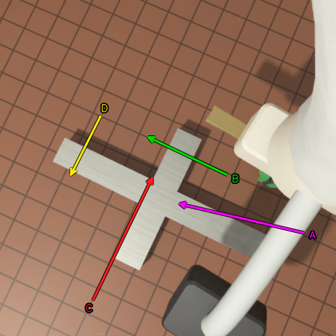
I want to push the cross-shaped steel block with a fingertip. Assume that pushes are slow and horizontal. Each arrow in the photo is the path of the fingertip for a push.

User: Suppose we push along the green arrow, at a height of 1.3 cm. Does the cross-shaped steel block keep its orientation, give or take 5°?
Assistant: No.
